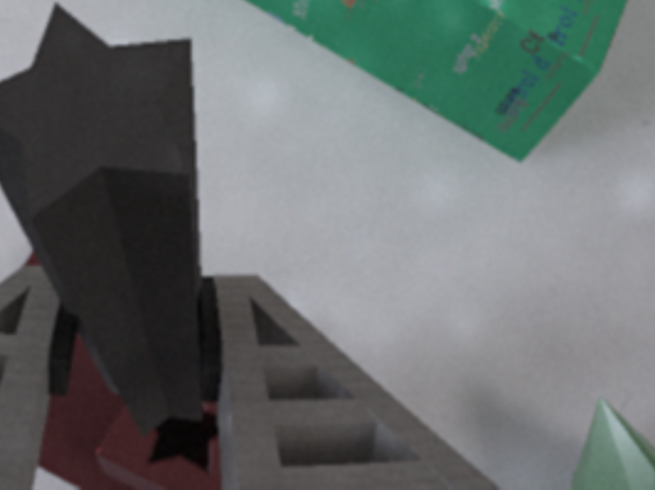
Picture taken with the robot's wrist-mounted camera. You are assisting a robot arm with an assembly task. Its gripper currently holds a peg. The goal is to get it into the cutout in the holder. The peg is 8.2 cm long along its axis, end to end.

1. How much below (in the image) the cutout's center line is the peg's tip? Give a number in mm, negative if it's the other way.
-2
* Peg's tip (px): x=161, y=391
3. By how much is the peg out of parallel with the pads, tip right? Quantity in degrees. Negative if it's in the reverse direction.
+5
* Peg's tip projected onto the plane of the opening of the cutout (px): x=153, y=419
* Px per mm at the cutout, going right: 5.9
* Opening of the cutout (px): x=185, y=429
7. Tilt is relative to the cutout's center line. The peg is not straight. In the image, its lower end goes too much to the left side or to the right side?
right
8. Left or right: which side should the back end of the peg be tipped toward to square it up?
Right
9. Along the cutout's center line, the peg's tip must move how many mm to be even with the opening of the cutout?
Can't tell exactly when looking along the axis: about 30 to 48 mm. A side view would settle it.
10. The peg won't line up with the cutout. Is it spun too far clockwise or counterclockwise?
It's spun 25° too far counterclockwise.
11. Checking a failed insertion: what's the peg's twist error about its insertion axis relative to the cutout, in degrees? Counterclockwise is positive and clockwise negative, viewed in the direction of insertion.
25°
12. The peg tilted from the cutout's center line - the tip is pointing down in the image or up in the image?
Down
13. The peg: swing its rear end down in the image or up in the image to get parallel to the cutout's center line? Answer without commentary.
Down
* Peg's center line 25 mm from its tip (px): x=150, y=351
